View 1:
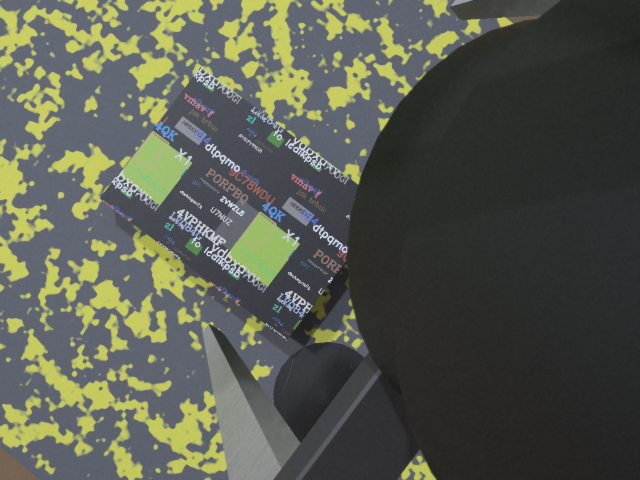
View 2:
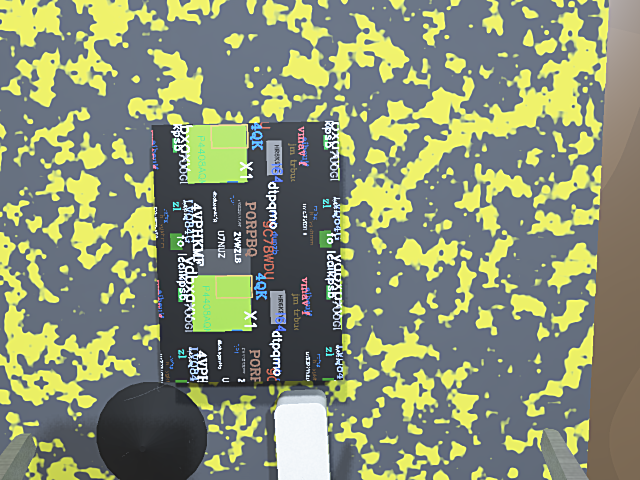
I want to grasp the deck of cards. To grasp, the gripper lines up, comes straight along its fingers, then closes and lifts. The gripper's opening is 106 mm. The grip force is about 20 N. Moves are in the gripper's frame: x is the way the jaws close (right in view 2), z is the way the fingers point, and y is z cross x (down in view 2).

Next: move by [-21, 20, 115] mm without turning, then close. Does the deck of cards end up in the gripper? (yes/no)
yes

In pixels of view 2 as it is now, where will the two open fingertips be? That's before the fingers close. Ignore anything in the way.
[118, 250] and [388, 246]

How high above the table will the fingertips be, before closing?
7 mm
